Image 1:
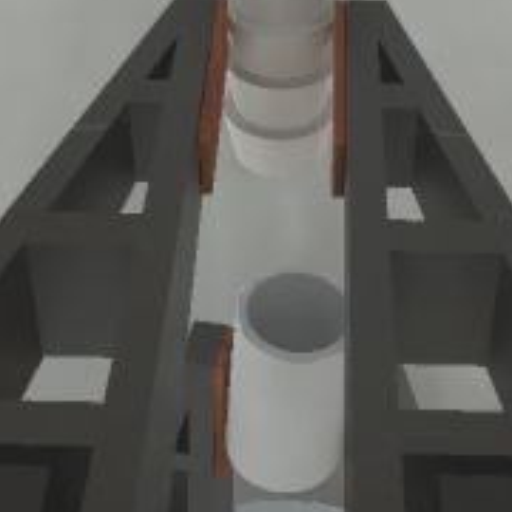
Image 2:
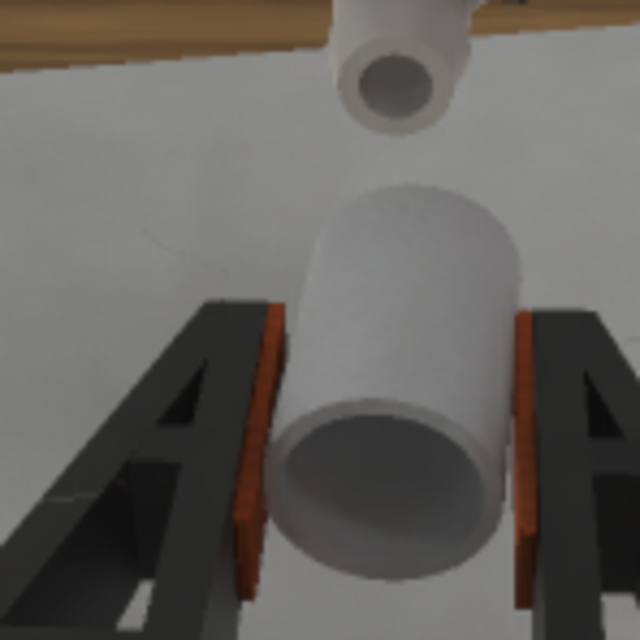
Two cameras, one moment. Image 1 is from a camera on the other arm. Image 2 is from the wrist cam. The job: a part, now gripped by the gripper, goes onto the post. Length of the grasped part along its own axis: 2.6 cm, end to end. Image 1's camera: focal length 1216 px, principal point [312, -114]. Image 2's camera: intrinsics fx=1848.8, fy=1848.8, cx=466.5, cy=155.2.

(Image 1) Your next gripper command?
Swing the part's tail end 3.3° right, pivoting on its leading end. Shift the part 3 mm left. Then guide it straight on.
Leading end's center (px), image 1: [298, 311]
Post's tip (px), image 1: [278, 149]
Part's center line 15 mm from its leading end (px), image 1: [289, 388]
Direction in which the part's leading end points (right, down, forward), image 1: [0.09, -0.89, -0.46]
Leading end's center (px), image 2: [417, 269]
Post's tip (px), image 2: [395, 86]
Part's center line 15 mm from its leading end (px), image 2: [398, 390]
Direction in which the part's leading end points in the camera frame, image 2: [0.07, -0.54, 0.84]
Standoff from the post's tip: 28 mm
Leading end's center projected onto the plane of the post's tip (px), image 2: [428, 92]
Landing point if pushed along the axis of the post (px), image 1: [303, 149]
